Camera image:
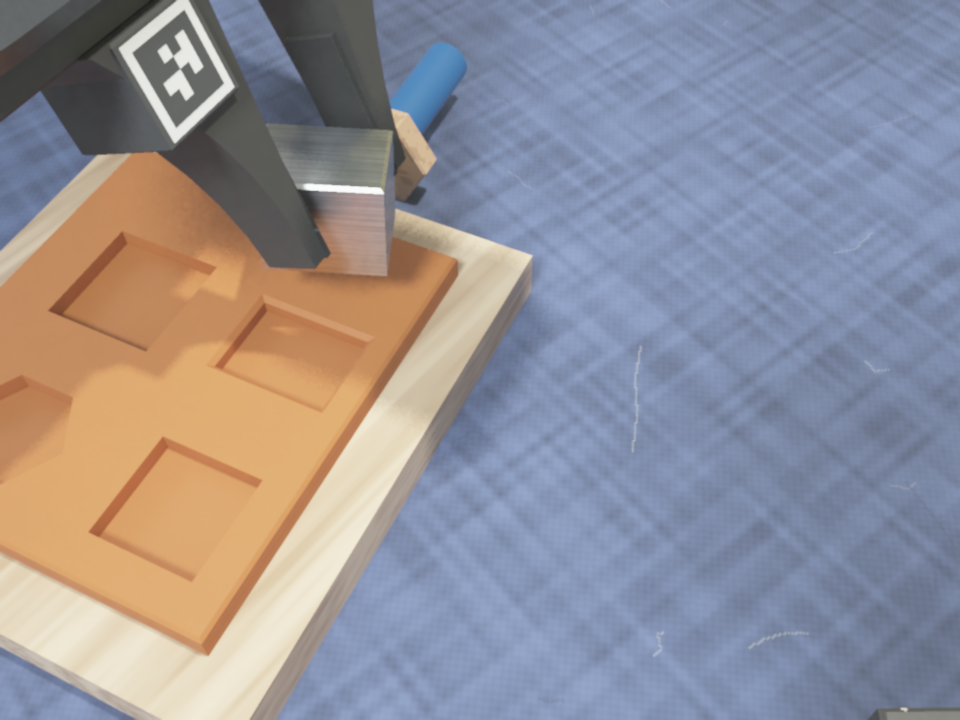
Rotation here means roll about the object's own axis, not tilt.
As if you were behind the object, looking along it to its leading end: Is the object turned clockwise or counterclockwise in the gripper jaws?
Counterclockwise

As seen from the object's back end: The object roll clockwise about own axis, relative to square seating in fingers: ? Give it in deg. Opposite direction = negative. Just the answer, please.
-23.3
